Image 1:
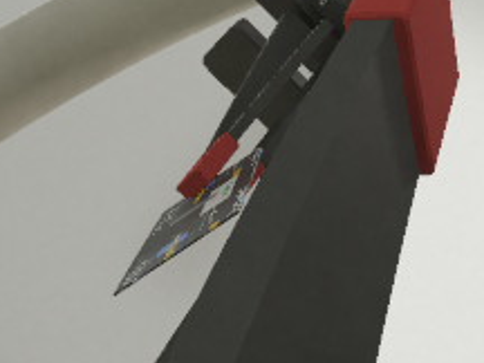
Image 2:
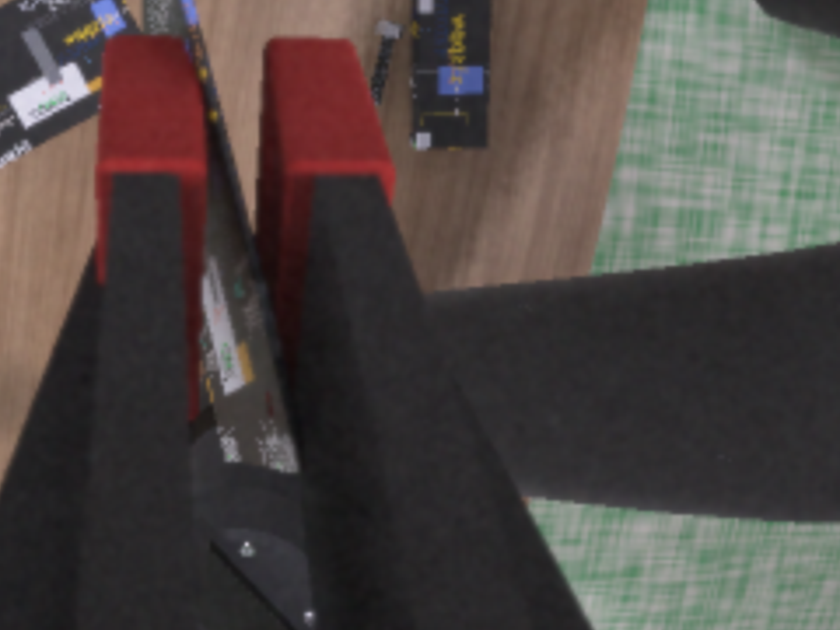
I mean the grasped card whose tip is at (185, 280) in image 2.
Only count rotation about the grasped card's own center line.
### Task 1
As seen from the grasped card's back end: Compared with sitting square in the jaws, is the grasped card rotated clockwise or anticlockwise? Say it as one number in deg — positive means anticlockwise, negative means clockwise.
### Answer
13.3

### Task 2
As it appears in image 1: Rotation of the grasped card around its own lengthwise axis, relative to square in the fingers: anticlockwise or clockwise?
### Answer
Clockwise

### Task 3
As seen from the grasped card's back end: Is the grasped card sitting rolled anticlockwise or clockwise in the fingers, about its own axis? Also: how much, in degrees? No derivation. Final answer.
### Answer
13.3° anticlockwise

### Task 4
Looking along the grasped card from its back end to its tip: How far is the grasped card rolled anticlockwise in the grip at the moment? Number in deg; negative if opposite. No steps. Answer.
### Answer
13.3
